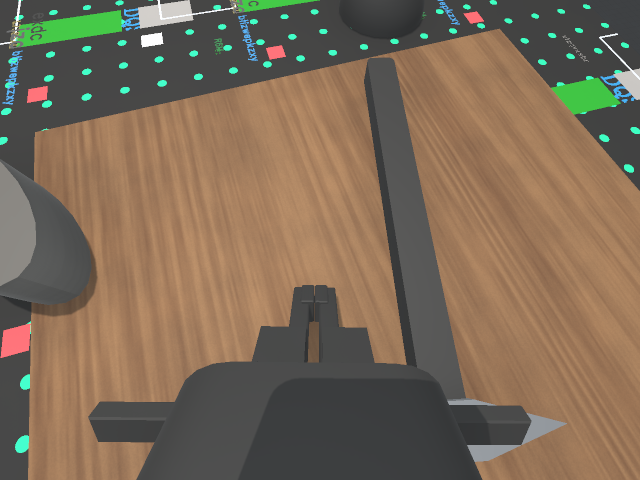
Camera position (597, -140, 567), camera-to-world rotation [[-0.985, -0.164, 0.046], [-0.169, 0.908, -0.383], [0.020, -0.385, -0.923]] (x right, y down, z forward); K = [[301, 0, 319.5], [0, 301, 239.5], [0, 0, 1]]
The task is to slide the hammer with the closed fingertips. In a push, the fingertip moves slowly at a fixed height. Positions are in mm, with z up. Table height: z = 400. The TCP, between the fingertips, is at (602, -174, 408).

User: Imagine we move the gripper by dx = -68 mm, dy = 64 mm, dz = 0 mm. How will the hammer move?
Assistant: It slides, and turns counterclockwise by about 40° (seen from above).
